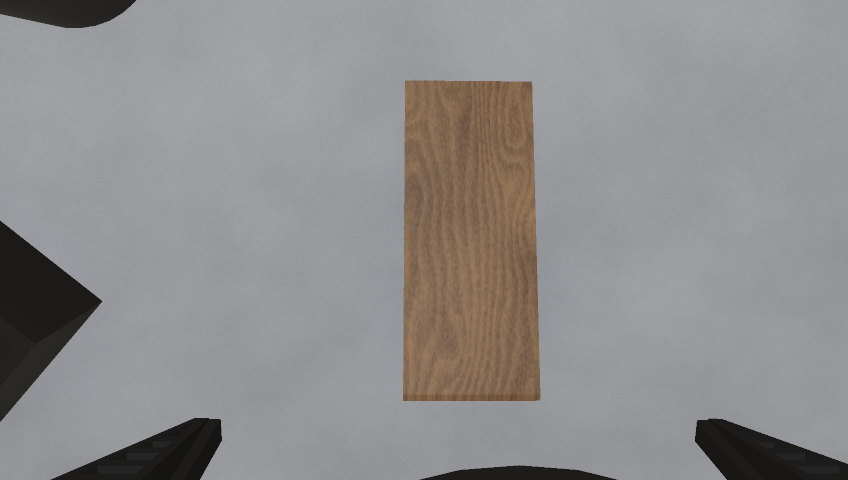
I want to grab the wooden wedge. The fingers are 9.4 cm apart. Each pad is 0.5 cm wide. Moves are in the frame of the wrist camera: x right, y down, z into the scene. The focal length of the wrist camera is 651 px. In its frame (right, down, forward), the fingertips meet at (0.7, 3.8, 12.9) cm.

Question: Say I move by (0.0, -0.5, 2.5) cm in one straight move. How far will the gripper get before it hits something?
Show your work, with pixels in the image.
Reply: Path of the gripper's tip: (460, 429) to (452, 375)
Height above the table: 9.3 cm to 6.7 cm
Nothing is in the way.
Answer: All the way

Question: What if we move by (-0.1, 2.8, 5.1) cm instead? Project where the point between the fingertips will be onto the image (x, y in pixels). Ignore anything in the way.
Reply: (446, 477)
